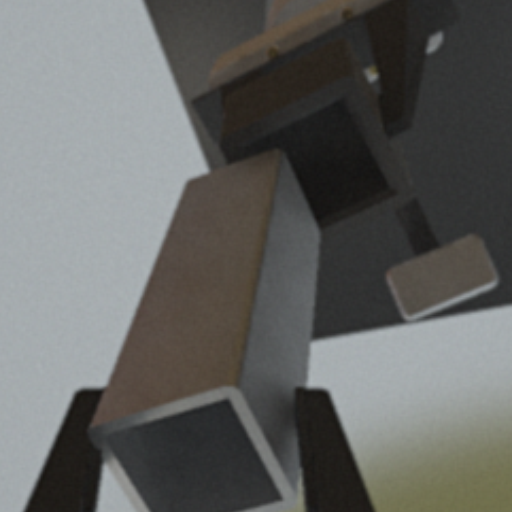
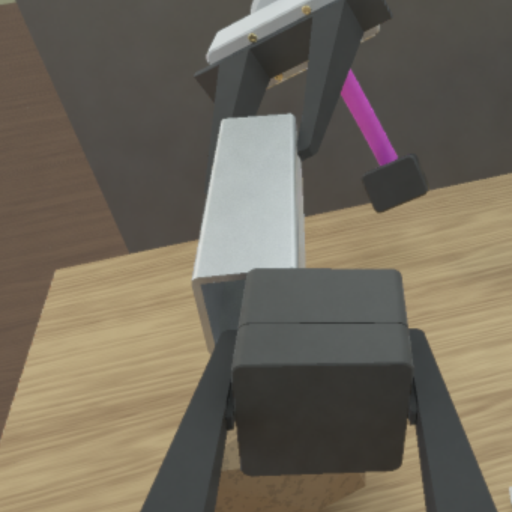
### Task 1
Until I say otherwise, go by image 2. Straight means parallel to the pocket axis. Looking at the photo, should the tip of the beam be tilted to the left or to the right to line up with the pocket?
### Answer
To the left.
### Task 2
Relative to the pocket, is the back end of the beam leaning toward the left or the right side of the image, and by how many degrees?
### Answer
Toward the left side, 3 degrees
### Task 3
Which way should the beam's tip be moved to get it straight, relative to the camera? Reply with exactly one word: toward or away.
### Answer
away
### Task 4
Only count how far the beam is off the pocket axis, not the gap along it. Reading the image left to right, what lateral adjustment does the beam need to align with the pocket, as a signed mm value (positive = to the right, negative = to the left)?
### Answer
+21 mm
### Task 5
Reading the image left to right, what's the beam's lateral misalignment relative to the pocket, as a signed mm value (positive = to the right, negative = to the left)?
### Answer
-21 mm
